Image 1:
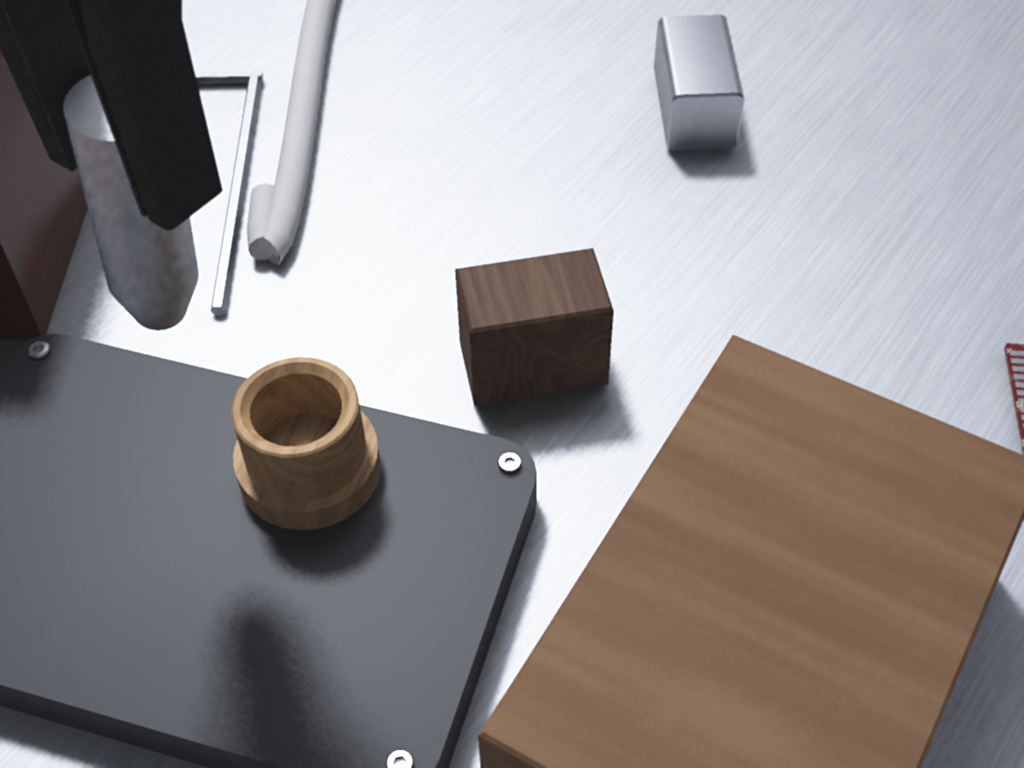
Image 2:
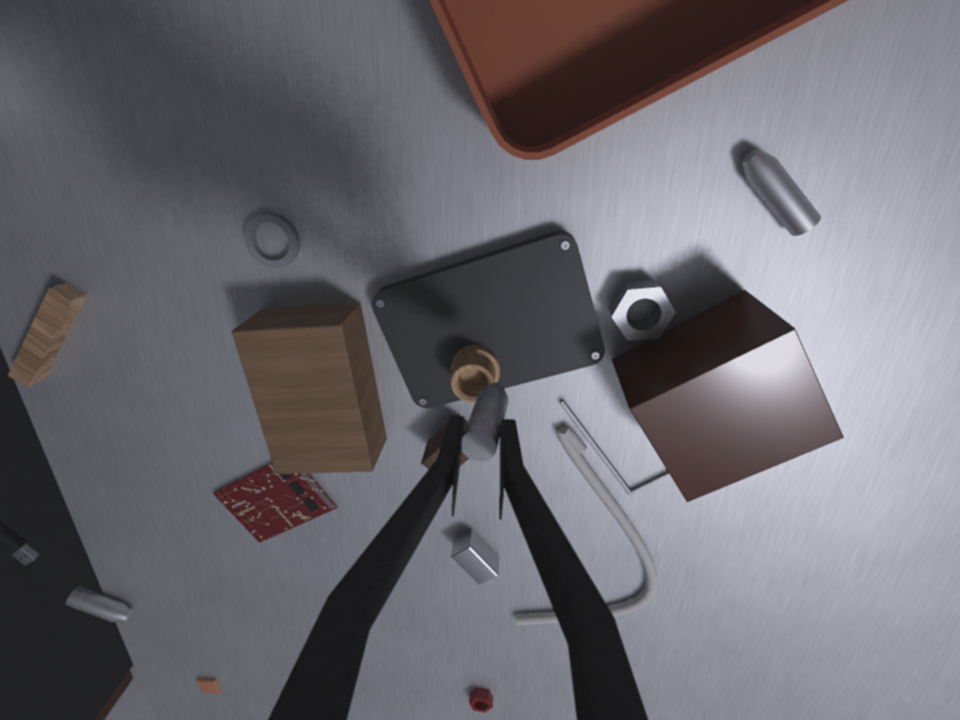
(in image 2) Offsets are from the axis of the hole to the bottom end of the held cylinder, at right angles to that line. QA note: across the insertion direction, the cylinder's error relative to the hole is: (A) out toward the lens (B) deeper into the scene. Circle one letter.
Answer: A
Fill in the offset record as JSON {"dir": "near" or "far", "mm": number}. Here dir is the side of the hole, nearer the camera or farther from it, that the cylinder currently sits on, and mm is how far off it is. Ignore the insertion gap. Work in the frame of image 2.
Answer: {"dir": "near", "mm": 12.6}
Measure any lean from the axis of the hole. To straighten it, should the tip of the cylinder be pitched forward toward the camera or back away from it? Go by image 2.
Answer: The tip should be pitched back away from the camera.
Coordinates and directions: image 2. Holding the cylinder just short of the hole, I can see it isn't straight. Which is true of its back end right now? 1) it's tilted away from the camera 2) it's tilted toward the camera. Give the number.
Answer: 1
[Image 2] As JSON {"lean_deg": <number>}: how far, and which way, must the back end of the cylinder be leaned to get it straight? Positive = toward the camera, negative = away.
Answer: {"lean_deg": 2}
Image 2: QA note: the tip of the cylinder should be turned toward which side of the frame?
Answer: Left
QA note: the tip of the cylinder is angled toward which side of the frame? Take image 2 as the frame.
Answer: Right
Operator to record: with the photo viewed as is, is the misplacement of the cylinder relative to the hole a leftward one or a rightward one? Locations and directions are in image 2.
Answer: Rightward
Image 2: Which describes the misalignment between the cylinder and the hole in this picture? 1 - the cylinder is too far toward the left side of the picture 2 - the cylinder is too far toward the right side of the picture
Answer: 2
